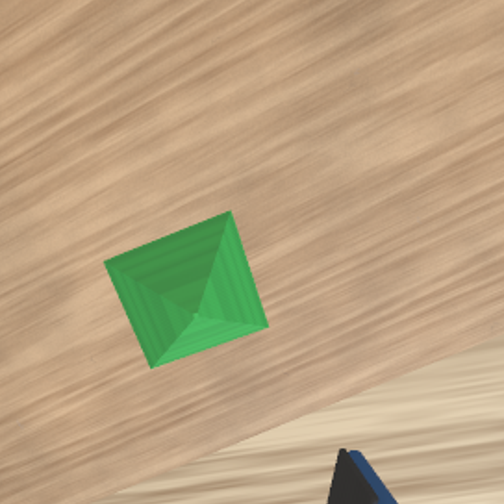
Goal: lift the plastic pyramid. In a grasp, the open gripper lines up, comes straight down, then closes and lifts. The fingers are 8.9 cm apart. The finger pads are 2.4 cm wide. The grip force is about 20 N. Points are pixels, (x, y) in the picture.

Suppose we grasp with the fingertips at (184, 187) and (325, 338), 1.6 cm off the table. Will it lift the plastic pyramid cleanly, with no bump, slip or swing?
No
